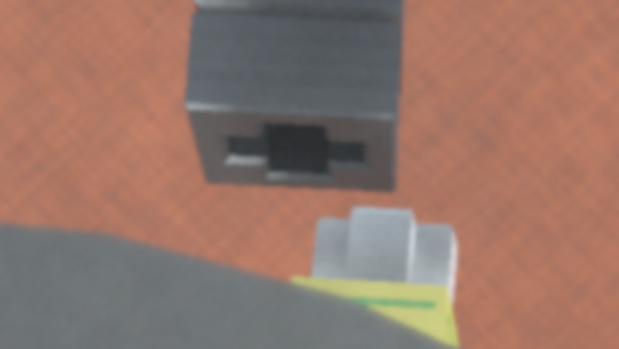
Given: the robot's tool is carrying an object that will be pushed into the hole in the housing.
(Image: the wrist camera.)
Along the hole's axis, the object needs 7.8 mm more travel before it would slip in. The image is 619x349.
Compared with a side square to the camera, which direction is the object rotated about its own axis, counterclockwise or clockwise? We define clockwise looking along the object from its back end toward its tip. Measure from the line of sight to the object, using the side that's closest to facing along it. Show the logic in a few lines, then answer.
Across its tip, its midline runs from [324, 227] to [452, 234]
Square to the camera, that would run from [324, 225] to [452, 237]
So it's rolled about 6° counterclockwise
=> Counterclockwise
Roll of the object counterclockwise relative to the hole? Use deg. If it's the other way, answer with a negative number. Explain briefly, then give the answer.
Across its tip, its midline runs from [324, 227] to [452, 234]
Matched to the hole, that would run from [324, 225] to [452, 236]
So it's rolled about 4° counterclockwise
=> 4
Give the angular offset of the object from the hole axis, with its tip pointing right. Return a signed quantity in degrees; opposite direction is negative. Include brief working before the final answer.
Tip at [388, 231]
10 mm back along its center line: [379, 329]
If it were straight, that would be at [383, 329]
The difference has a component of 3.8 px left
At about 10.53 px/mm, that's 3.8 / 10.53 = 0.4 mm
Its back end leans asin(0.4 / 10) = 2° that way, so its tip points right
=> 2
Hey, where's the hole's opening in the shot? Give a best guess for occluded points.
[295, 153]
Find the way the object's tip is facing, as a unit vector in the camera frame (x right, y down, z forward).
[0.06, -0.96, 0.27]
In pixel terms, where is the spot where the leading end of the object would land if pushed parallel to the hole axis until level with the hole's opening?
[392, 156]
